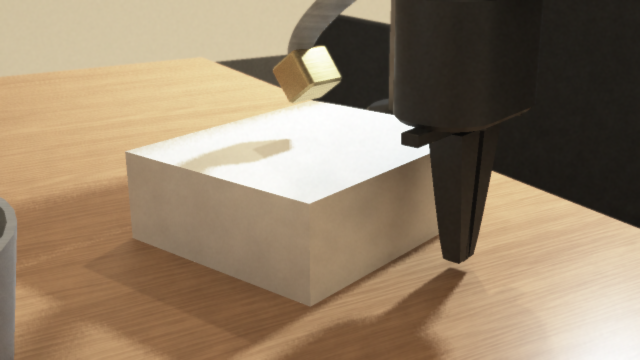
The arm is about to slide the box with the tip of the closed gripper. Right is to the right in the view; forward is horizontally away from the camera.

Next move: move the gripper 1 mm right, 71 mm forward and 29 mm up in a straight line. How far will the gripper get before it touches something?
About 43 mm
